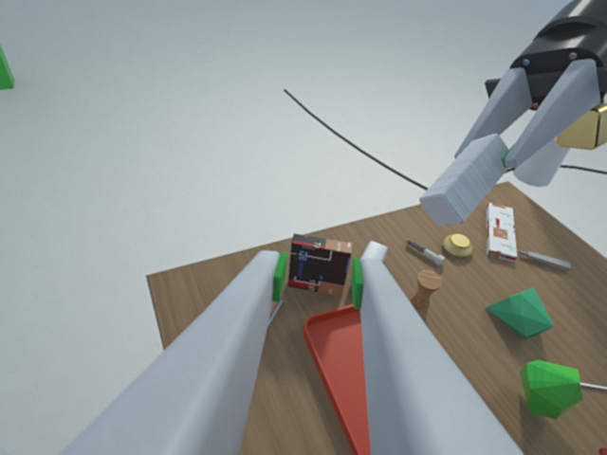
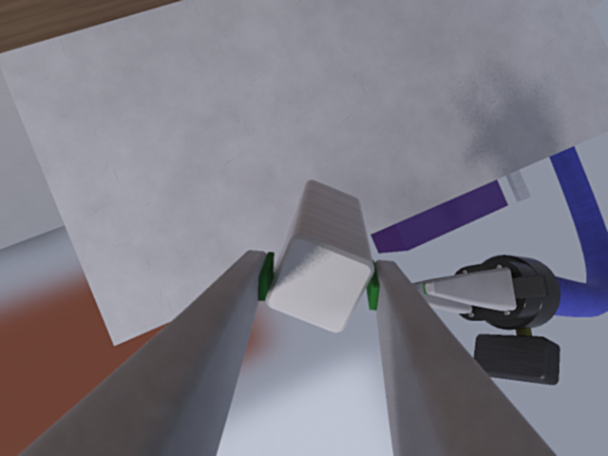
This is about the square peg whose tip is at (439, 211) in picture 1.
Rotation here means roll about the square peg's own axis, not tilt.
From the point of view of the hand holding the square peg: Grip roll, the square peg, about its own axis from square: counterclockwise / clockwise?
Clockwise

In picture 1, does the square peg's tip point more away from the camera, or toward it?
Toward

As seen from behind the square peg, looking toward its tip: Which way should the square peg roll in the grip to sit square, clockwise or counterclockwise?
Counterclockwise

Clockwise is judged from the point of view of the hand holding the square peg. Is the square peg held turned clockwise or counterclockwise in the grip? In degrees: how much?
Clockwise, 19 degrees
